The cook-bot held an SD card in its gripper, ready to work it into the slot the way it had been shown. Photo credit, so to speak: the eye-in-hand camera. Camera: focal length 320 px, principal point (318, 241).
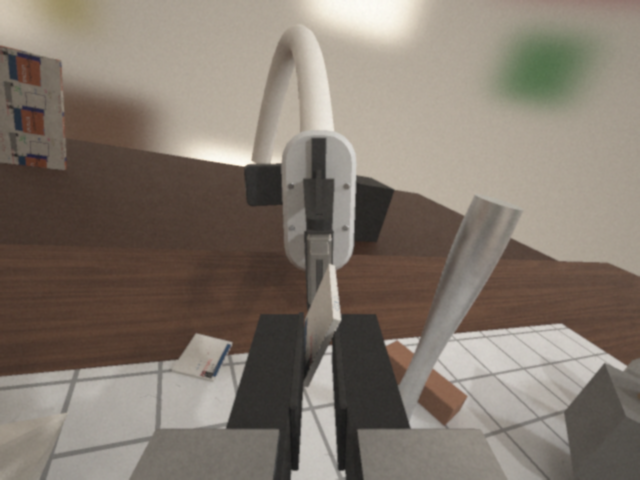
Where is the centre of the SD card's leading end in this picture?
(319, 292)
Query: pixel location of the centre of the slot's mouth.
(319, 288)
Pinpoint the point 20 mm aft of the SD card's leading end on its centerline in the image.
(319, 327)
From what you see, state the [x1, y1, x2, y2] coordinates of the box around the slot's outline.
[316, 259, 323, 315]
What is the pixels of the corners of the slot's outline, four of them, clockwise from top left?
(316, 259), (323, 259), (322, 315), (316, 315)
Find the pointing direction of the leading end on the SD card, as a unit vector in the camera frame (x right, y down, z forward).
[0.00, -0.36, 0.93]
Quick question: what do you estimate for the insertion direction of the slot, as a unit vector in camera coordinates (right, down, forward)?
[0.00, -0.34, 0.94]
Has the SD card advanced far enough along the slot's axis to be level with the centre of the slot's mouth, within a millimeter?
no
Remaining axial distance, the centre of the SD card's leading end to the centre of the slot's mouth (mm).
9.2 mm
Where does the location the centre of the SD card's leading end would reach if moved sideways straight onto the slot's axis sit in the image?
(319, 300)
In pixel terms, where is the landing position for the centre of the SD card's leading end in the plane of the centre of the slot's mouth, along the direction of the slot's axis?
(319, 281)
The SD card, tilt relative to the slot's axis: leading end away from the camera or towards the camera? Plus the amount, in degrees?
1 degree towards
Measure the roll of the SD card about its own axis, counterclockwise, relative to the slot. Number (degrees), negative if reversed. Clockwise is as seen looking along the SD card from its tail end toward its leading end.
-21
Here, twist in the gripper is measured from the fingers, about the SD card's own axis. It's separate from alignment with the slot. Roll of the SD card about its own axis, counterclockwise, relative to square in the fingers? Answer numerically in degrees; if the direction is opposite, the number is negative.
-21
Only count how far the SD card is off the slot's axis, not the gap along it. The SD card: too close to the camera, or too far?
Too close
